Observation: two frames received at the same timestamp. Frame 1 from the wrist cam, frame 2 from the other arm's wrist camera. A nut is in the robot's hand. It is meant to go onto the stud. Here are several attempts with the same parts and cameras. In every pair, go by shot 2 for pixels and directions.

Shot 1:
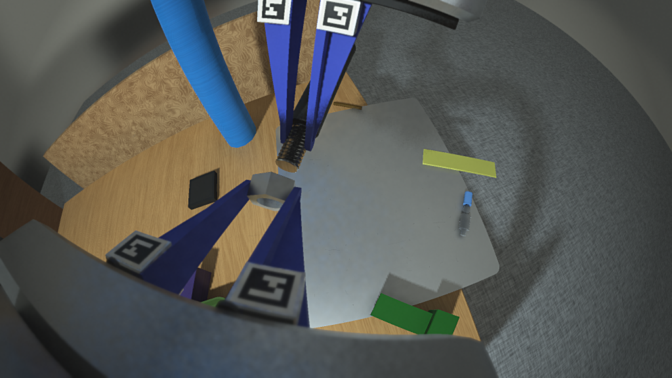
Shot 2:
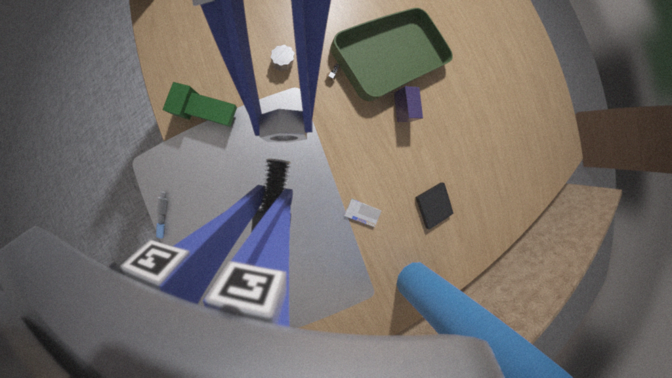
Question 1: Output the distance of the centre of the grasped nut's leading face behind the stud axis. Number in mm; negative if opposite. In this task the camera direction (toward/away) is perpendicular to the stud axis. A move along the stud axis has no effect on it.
-2.7

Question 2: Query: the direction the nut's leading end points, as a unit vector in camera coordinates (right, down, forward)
[0.04, 1.00, 0.02]

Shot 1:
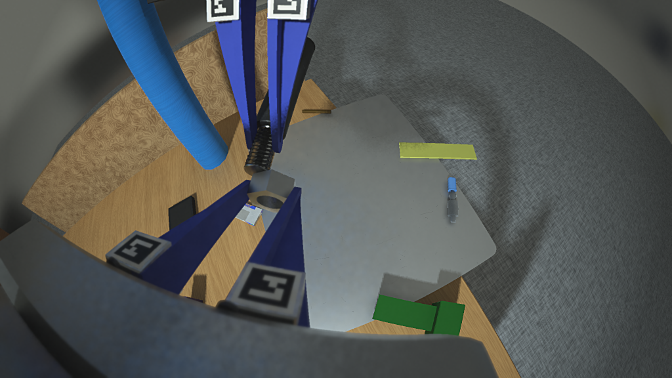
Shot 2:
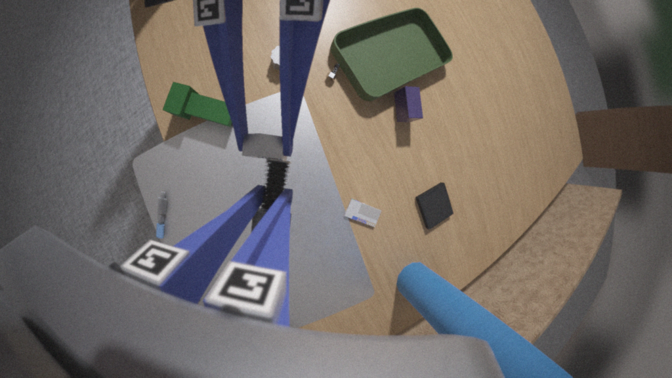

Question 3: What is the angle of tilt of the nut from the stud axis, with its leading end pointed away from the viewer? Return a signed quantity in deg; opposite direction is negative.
4

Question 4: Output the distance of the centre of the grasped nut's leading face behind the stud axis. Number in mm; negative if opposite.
10.5

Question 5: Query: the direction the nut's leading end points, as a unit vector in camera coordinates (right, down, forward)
[-0.11, 0.99, 0.07]

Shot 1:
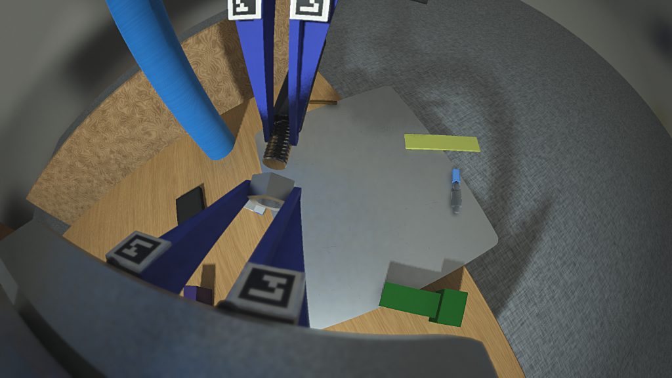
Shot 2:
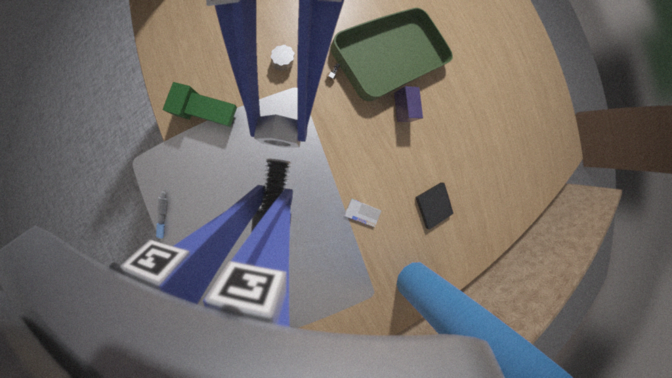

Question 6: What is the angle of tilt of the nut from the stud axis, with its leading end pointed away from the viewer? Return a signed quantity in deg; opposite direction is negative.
-1

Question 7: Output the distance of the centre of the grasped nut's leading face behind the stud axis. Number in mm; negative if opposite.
3.1

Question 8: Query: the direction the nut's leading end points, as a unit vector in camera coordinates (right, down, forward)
[-0.13, 0.99, -0.02]

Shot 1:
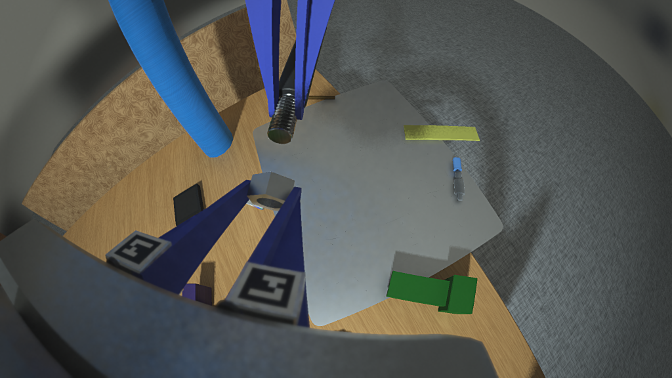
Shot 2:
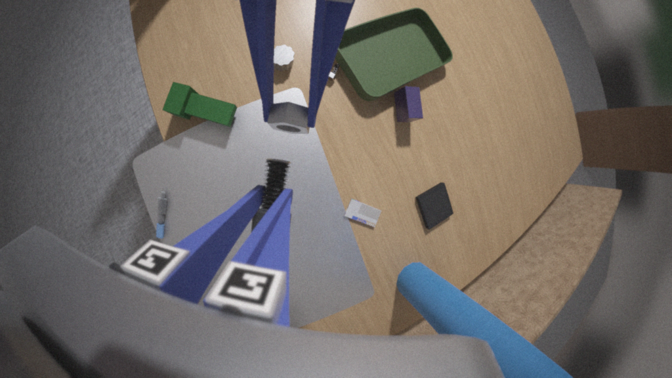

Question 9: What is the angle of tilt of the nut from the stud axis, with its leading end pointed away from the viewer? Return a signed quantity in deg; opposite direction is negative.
-1

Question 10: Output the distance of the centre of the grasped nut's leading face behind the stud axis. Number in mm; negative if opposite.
14.4

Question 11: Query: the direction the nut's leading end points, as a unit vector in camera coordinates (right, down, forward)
[-0.15, 0.99, -0.02]

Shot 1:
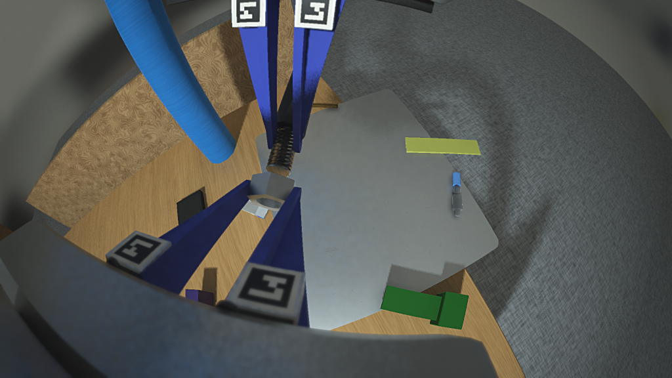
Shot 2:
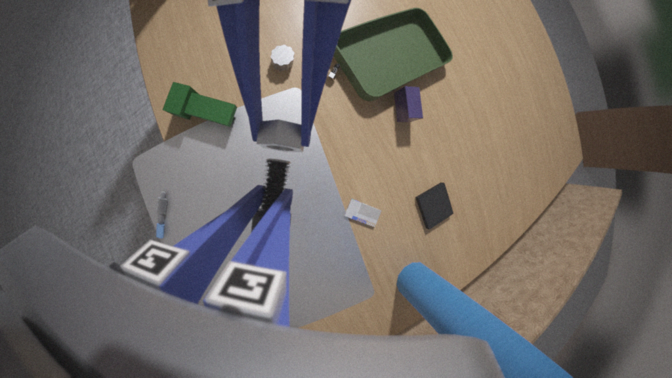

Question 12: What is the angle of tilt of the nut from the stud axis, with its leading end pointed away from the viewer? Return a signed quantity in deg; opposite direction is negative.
0

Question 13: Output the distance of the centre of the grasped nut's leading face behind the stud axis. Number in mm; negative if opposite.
0.0

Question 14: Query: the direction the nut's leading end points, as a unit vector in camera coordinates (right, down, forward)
[-0.13, 0.99, 0.00]

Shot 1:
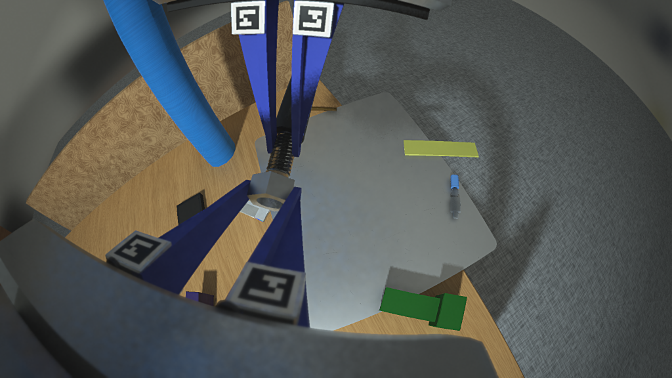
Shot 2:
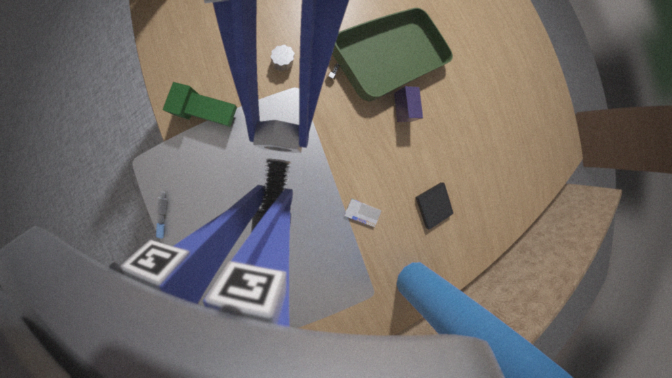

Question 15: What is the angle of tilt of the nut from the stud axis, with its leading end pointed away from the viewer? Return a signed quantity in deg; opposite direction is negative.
1

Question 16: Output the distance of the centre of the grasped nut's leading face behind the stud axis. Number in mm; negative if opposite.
-3.2

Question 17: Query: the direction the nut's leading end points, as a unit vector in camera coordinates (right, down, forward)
[-0.12, 0.99, 0.01]
